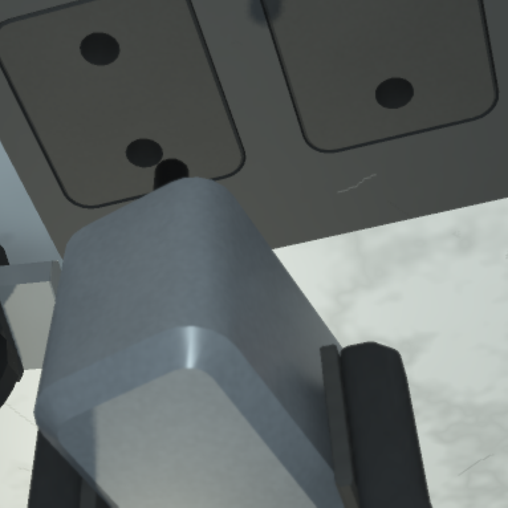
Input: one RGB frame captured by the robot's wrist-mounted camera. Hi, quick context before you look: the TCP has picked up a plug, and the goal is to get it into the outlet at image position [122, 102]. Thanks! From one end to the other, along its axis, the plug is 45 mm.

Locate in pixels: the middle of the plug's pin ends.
(211, 223)
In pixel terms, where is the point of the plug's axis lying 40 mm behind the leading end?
(208, 457)
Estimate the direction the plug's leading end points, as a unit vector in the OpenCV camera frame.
[0.01, -0.50, 0.87]
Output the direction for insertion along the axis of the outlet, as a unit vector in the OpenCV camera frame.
[-0.01, -0.60, 0.80]
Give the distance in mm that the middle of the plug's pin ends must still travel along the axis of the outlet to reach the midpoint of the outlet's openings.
19.4 mm
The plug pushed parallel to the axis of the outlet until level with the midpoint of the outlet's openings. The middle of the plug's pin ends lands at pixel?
(209, 132)
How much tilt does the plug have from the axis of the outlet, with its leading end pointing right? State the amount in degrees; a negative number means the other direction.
1
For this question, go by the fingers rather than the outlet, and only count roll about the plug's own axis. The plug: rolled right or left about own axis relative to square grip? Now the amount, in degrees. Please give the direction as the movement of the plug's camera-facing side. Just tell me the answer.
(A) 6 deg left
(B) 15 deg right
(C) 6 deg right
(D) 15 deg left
D
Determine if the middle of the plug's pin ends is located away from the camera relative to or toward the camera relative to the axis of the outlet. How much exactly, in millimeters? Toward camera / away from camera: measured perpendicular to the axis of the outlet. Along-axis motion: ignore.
away, 4.6 mm
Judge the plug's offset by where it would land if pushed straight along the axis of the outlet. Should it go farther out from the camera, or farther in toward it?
Farther in toward the camera, 4.6 mm.
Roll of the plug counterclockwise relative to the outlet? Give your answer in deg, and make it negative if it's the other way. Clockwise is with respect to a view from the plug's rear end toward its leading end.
15
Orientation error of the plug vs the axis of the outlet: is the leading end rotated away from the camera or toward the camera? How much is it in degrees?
away, 7 deg
